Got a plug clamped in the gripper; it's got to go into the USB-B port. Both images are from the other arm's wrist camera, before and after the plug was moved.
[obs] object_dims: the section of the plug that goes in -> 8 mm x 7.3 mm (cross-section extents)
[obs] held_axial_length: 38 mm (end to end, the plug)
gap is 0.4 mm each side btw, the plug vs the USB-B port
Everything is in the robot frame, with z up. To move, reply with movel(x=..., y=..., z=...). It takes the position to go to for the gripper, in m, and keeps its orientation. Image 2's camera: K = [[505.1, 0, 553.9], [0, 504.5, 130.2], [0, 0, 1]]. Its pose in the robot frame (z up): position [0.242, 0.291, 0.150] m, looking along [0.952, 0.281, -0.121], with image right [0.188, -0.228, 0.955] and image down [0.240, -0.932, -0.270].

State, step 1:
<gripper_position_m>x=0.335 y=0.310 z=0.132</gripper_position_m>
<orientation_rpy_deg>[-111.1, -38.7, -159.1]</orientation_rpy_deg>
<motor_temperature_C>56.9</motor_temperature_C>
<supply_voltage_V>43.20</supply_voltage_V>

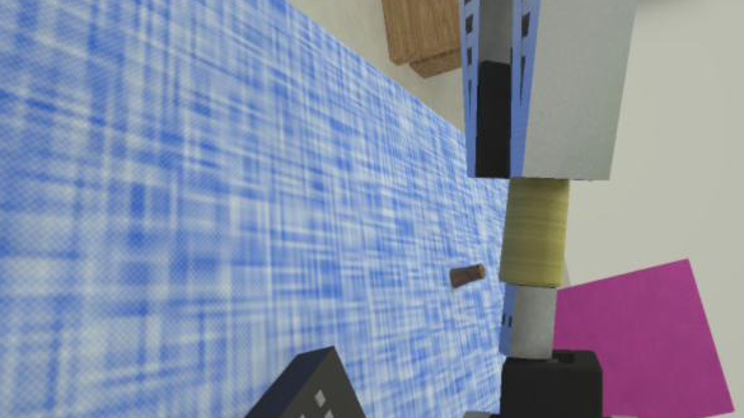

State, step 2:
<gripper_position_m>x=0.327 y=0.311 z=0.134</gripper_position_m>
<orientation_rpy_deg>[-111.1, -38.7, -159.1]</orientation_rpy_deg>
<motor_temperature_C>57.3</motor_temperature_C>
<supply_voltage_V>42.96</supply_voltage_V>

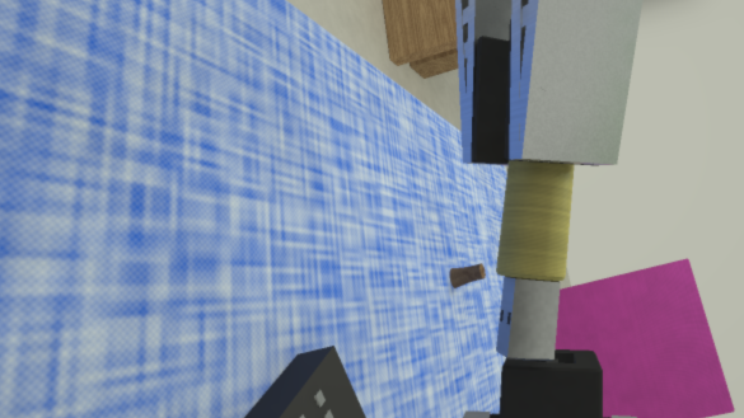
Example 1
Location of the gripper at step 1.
x=0.335 y=0.310 z=0.132

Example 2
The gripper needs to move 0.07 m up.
movel(x=0.327, y=0.311, z=0.204)
